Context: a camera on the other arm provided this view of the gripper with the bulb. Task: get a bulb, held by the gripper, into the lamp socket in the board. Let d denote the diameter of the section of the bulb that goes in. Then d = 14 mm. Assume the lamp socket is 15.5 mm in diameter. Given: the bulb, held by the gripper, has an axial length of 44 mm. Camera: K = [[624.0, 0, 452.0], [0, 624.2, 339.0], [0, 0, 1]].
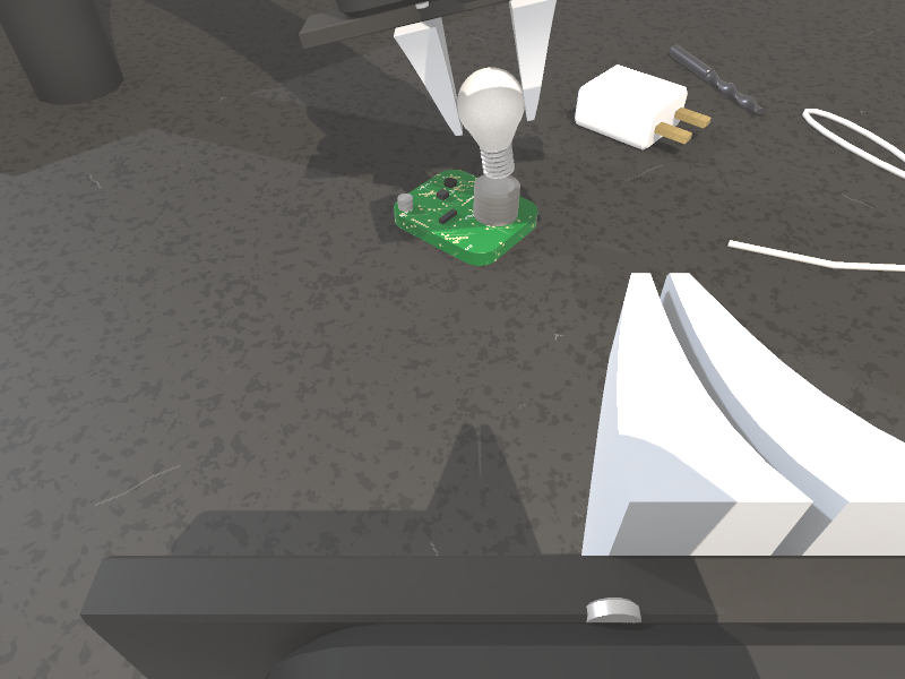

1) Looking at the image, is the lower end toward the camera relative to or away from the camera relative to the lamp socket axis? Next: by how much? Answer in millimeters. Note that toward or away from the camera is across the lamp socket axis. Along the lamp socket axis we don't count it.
toward, 2.9 mm
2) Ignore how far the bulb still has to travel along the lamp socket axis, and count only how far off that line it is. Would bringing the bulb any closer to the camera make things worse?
Yes
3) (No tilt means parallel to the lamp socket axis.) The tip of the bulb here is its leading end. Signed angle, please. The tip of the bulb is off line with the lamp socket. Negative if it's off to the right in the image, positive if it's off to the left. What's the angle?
-9.1°
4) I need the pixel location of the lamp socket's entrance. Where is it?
(497, 185)
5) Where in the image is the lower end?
(498, 170)
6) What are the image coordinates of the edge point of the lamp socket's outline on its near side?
(496, 195)
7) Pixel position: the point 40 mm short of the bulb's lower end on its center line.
(487, 81)
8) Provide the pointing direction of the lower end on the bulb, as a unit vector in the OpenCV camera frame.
[0.16, 0.68, 0.72]
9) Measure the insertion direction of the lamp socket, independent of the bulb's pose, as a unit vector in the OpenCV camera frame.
[0.00, 0.68, 0.73]
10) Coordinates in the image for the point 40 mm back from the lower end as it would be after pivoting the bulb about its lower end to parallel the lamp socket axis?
(504, 80)
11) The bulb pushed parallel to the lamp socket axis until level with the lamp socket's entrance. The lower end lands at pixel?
(497, 189)
